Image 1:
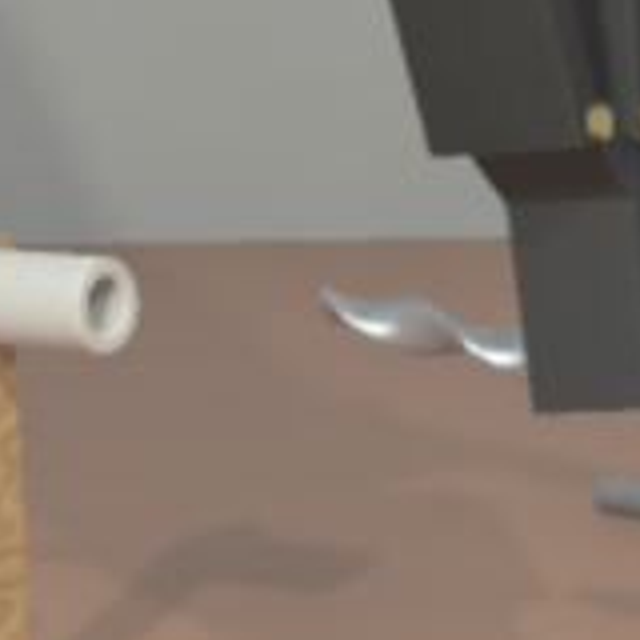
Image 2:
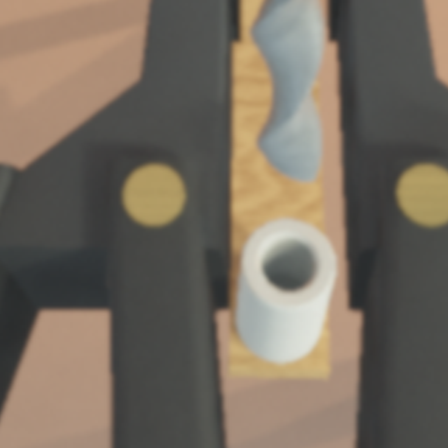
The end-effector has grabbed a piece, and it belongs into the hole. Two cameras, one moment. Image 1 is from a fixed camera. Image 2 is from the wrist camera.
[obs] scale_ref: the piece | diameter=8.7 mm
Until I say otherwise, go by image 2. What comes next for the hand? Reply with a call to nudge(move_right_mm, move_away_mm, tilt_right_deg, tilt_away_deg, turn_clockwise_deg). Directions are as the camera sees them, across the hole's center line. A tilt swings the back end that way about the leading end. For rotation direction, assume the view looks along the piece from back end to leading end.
nudge(2.1, 3.0, 5, -7, 0)
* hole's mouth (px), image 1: (108,306)
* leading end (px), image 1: (331,306)
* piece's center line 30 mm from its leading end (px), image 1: (501,346)
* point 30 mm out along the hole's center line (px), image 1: (260,319)
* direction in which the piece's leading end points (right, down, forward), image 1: [-0.89, -0.24, 0.38]
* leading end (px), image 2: (289,162)
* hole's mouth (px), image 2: (288,262)
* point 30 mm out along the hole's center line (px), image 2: (301,182)
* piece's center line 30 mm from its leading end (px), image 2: (286,13)
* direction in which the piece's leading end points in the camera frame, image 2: [0.05, 0.72, 0.70]
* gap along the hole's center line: 41.7 mm
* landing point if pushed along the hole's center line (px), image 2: (272,277)
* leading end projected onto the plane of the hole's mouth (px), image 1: (118,288)
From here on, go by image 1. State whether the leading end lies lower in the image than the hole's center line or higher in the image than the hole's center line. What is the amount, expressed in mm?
higher, 2.9 mm
